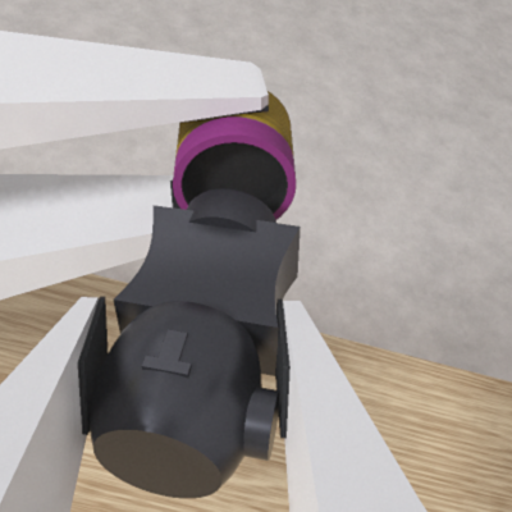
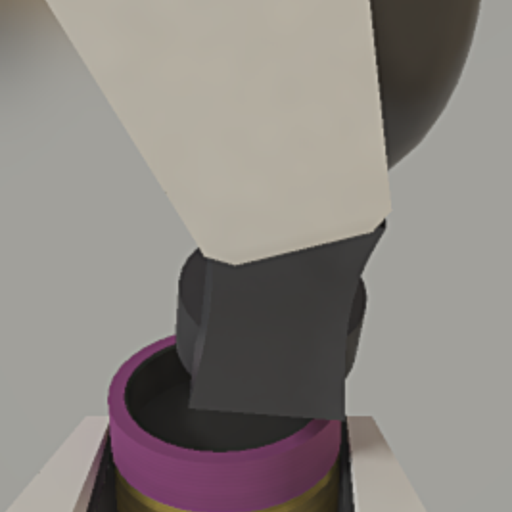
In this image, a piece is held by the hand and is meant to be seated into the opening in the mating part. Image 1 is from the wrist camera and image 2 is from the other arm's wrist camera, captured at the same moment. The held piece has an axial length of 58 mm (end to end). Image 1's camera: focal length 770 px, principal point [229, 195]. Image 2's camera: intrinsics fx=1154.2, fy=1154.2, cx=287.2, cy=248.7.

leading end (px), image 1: [232, 221]
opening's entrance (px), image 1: [234, 186]
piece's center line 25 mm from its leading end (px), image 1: [204, 310]
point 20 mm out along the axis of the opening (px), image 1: [233, 246]
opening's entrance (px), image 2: [225, 388]
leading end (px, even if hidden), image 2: [265, 345]
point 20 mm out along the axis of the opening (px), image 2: [220, 239]
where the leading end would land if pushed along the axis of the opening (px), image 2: [266, 390]
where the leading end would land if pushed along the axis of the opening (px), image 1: [232, 203]

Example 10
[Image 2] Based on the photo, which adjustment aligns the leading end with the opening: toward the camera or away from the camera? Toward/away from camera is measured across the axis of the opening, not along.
away

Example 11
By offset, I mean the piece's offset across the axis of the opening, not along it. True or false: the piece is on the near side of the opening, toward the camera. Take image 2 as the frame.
True

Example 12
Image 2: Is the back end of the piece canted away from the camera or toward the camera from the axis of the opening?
toward

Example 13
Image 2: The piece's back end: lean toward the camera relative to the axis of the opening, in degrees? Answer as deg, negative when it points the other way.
12
